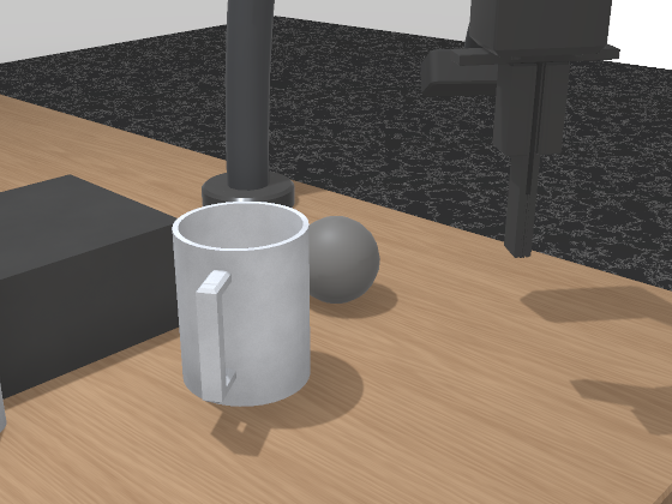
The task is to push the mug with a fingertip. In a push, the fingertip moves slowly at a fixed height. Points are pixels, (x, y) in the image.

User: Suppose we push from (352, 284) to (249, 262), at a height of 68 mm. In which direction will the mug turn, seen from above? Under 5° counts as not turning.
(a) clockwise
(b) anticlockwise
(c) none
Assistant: b
